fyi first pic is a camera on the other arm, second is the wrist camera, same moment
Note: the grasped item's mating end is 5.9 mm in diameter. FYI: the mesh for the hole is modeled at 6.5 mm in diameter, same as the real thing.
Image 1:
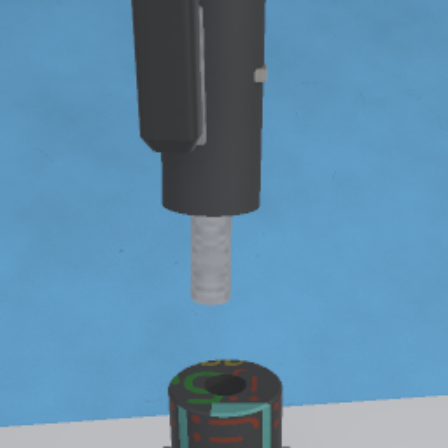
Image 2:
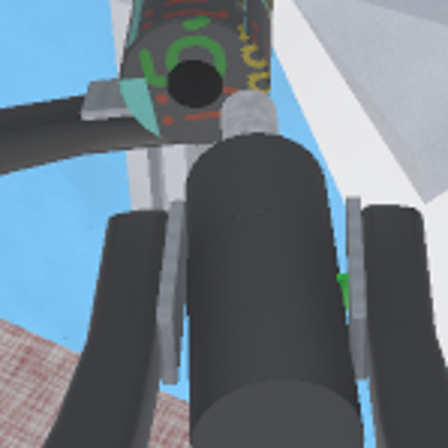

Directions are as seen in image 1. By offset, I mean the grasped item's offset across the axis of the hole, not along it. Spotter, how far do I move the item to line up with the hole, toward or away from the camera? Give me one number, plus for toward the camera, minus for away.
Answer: +7 mm

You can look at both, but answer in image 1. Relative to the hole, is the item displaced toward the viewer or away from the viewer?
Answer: Away from the viewer

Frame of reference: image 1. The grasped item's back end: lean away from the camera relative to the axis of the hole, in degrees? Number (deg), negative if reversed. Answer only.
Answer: 4

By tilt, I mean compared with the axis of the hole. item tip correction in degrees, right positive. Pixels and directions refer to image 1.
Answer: 2

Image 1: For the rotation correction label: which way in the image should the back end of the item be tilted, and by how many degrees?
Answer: Left, 2°

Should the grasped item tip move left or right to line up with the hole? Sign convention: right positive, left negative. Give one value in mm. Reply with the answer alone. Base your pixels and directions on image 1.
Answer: 2

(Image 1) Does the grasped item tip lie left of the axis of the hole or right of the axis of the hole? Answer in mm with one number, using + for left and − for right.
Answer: 2
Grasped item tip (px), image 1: [210, 298]
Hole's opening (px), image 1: [225, 384]
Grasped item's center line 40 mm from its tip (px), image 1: [211, 11]
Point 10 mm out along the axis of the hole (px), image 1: [224, 324]
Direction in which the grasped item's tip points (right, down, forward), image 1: [-0.03, 0.90, 0.43]
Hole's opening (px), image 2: [194, 84]
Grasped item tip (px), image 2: [248, 111]
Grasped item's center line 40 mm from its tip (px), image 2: [271, 369]
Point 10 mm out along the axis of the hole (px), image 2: [189, 132]
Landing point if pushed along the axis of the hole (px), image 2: [251, 59]
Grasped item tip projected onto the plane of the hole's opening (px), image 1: [212, 363]
